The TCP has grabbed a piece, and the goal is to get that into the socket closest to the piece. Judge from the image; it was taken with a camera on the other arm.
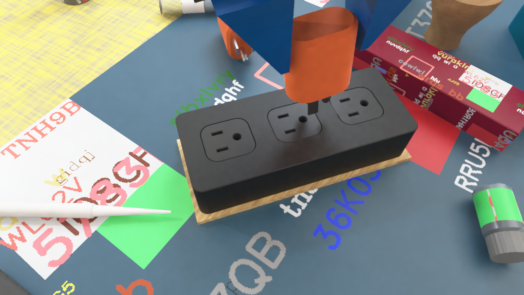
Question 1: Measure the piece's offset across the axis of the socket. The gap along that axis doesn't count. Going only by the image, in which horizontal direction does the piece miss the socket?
Rightward

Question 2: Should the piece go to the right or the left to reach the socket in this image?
The left

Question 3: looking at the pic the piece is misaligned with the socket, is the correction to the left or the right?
to the left

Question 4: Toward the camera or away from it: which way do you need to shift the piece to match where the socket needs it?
Toward

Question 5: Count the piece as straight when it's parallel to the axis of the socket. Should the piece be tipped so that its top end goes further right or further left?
right

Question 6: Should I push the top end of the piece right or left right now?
Right

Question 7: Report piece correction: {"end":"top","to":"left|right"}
{"end":"top","to":"right"}

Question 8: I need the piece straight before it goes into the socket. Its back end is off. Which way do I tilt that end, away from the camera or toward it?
Away from the camera.

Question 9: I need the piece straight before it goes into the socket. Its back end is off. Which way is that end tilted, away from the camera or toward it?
Toward the camera.

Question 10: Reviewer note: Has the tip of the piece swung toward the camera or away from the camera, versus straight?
The tip has swung 4° away from the camera.
